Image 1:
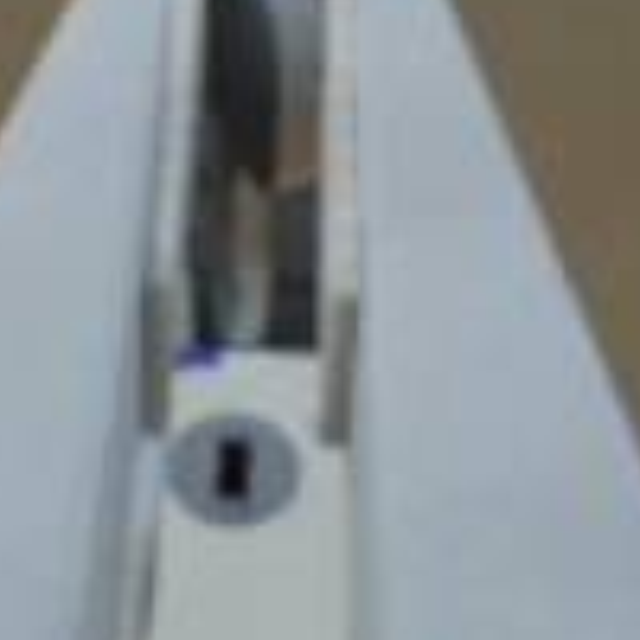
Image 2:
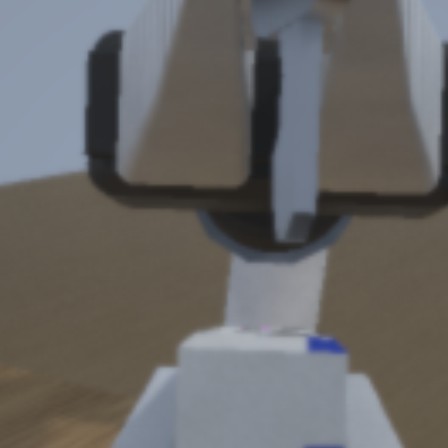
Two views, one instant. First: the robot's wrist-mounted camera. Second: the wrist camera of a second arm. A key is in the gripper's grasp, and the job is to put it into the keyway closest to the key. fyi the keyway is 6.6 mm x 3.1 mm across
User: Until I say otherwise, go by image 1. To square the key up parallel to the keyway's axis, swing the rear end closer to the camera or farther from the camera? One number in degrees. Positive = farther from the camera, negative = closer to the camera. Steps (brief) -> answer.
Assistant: Tip at (238, 339)
30 mm back along its center line: (249, 79)
If it were straight, that would be at (249, 79)
The difference has a component of 0.0 px farther from the camera
At about 8.29 px/mm, that's 0.0 / 8.29 = 0.0 mm
Its rear end leans asin(0.0 / 30) = 0° that way
Final answer: 0
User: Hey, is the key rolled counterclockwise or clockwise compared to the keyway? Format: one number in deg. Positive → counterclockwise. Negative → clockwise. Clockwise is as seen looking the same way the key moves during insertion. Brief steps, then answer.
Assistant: Across its tip, its midline runs from (224, 344) to (252, 335)
Matched to the keyway, that would run from (223, 339) to (254, 340)
So it's rolled about 25° counterclockwise
Final answer: 25
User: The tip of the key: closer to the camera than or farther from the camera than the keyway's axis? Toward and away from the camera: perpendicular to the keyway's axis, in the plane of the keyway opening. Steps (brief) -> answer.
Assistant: Image 1: tip at (238, 339), keyway at (233, 468)
Image 2: tip at (291, 241), keyway at (286, 334)
Let g be the gap along the axis, d the offset away from image 1's camera, and s the offset to the right in image 1
s ≈ 0.0 mm
In image 1 it looks 10.7 mm out along the axis: 0.61 g + 0.79 d = 10.7
In image 2 it looks 10.5 mm out along the axis: 1.0 g - 0.02 d = 10.5
Solving: g = 10.6 mm, d = 5.4 mm
Final answer: Farther
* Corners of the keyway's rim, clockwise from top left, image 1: (217, 436), (252, 438), (249, 501), (214, 499)
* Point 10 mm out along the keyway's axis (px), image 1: (236, 392)
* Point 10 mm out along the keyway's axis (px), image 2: (289, 250)
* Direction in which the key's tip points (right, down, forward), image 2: [-0.04, 1.00, -0.01]
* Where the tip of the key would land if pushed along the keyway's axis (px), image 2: (287, 335)
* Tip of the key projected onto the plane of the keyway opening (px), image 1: (235, 420)
